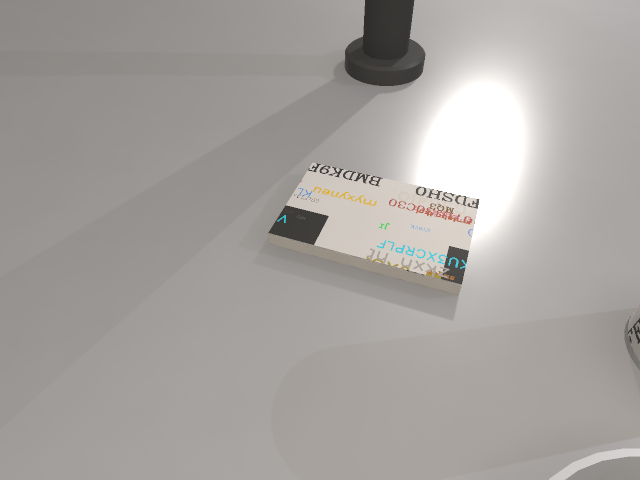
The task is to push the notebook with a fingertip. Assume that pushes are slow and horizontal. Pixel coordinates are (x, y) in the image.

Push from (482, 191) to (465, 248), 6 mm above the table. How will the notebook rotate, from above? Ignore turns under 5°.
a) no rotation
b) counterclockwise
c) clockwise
c
